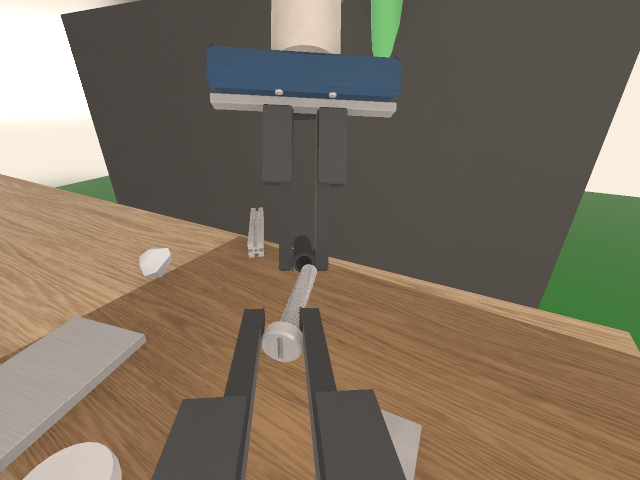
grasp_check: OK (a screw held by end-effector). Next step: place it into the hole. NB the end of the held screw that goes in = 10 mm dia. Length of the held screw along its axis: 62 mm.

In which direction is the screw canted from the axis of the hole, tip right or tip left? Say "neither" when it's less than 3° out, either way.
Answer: Right

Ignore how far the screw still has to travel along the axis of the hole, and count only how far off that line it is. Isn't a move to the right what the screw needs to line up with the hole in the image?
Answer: No

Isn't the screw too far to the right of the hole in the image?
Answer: Yes

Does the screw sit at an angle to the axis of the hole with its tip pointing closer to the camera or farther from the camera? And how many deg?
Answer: Closer, 11.8°

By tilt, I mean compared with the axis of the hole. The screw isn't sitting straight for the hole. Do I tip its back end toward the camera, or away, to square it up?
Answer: Toward

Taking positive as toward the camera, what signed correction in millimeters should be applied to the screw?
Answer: +2.5 mm

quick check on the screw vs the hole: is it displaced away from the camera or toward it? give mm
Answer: away from the camera, 2.5 mm

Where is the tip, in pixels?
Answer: [309, 270]

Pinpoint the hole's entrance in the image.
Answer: [304, 263]

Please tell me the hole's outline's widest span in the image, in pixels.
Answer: 16 px

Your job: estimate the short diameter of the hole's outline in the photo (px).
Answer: 15 px

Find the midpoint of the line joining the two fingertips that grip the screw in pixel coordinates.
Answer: [282, 315]

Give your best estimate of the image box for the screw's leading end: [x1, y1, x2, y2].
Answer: [302, 264, 317, 277]

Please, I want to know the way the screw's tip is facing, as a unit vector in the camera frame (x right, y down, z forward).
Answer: [0.18, -0.47, 0.87]

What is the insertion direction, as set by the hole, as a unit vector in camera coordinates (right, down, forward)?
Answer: [-0.08, -0.26, 0.96]

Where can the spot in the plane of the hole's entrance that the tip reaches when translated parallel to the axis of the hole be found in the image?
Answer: [308, 266]
